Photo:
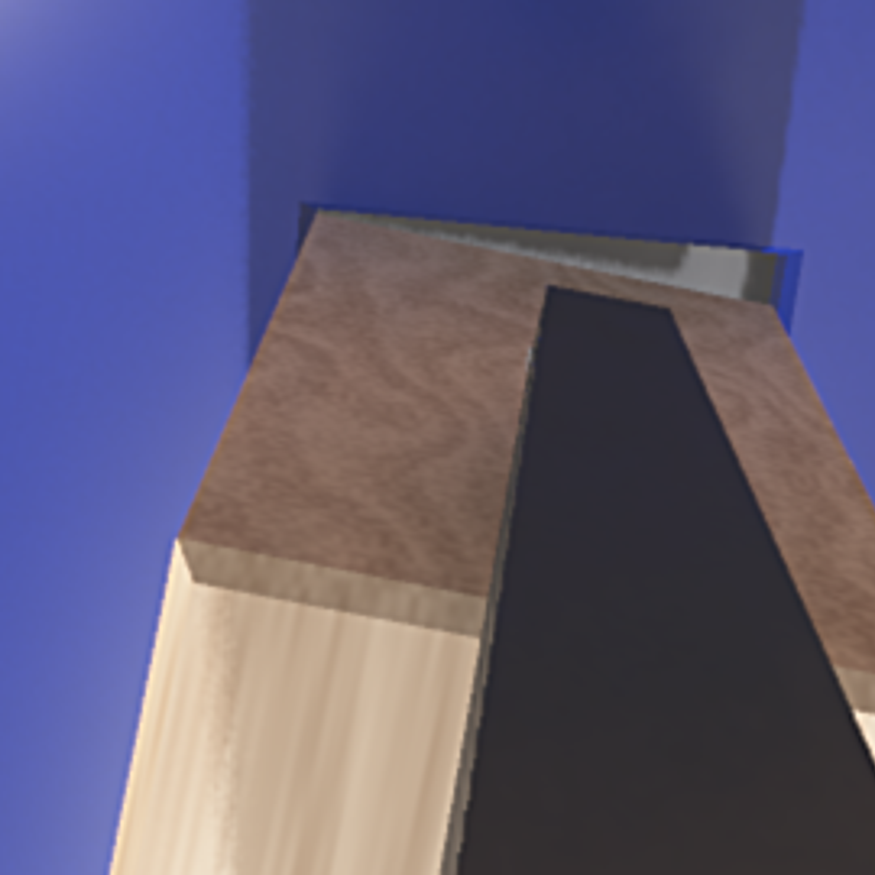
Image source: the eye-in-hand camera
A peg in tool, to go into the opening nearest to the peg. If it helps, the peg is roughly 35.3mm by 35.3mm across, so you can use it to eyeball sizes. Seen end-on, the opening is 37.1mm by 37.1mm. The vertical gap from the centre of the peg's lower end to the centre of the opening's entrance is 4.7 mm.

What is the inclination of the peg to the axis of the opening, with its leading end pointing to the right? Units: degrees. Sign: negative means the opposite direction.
-1

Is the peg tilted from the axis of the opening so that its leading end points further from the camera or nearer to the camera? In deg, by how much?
10 degrees further

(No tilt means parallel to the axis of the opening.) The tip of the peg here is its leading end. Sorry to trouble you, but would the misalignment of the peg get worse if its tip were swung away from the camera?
Yes

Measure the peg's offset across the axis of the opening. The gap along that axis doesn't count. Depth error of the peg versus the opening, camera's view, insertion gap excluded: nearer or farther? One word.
nearer

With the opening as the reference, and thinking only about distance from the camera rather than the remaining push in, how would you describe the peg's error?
Closer to the camera than the target

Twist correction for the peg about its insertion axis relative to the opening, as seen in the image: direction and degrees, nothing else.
counterclockwise 6°

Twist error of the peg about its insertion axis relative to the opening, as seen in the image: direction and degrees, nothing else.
clockwise 6°
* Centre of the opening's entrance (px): [526, 446]
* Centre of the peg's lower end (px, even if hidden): [498, 472]
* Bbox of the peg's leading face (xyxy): [249, 227, 751, 709]
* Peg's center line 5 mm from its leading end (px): [498, 501]
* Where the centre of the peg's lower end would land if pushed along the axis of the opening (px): [499, 438]
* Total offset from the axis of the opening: 2.3 mm
